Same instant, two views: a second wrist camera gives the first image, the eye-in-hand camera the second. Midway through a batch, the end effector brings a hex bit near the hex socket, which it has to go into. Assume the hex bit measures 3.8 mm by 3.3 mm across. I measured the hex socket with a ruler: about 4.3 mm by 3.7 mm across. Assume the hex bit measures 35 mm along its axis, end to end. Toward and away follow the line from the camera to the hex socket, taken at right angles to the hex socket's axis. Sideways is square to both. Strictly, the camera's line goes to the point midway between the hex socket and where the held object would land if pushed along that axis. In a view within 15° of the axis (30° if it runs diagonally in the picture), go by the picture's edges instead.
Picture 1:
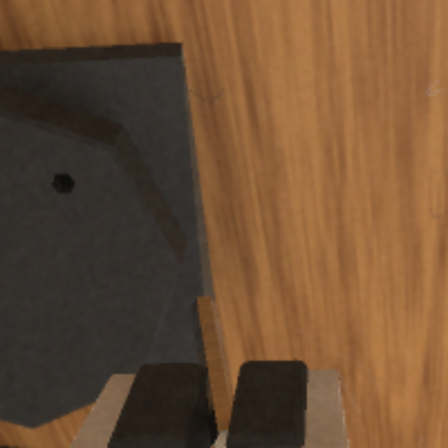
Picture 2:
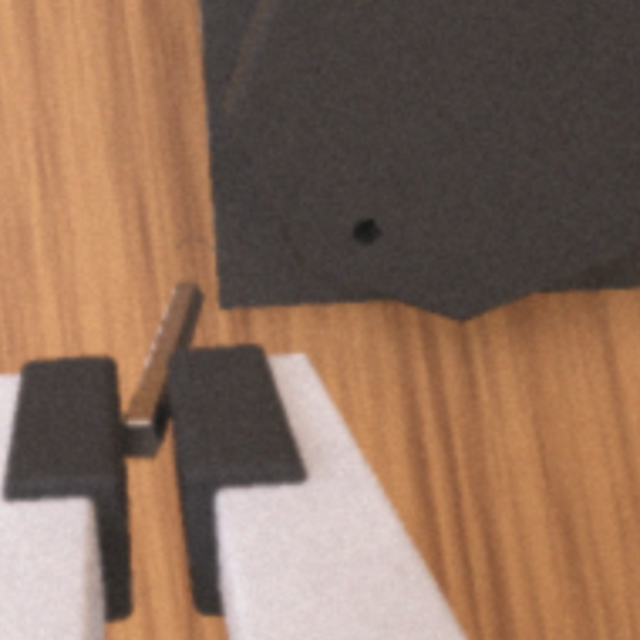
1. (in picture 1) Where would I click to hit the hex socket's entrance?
(63, 183)
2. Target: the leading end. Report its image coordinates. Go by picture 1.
(203, 305)
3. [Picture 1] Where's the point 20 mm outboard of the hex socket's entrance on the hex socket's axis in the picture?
(41, 220)
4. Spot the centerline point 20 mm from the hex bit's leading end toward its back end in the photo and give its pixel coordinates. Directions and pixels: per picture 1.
(216, 376)
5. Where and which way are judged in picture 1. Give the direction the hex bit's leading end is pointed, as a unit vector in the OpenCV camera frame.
[-0.16, -0.50, 0.85]
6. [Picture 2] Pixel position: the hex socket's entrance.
(366, 231)
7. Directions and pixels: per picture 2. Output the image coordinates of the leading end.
(188, 295)
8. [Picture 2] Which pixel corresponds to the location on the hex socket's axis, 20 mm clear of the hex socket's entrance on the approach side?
(395, 280)
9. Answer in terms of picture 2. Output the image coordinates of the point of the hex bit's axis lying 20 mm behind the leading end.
(164, 366)
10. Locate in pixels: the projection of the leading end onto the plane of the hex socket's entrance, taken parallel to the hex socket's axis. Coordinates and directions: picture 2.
(184, 194)
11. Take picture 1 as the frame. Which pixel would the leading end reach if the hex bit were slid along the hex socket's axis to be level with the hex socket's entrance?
(213, 216)
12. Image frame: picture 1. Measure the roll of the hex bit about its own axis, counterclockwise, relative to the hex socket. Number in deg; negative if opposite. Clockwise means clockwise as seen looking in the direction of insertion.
0
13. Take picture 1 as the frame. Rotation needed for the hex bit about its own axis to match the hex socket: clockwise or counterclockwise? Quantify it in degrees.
0°
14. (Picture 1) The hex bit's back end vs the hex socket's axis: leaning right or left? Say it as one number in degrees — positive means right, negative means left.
8
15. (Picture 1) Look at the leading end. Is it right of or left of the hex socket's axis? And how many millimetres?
right, 27.0 mm
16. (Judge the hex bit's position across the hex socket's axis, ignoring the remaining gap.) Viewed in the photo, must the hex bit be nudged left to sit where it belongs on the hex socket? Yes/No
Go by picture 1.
Yes
